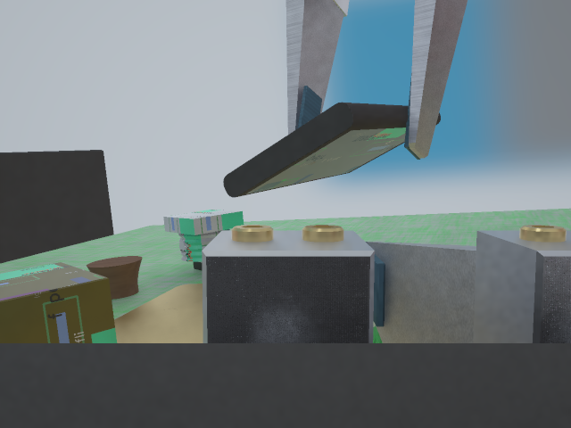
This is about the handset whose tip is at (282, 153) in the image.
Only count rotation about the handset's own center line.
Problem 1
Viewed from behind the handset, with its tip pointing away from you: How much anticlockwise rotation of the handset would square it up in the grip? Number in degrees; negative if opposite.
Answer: 23

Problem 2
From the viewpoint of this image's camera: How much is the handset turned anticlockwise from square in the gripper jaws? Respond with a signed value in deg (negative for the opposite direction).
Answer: 23
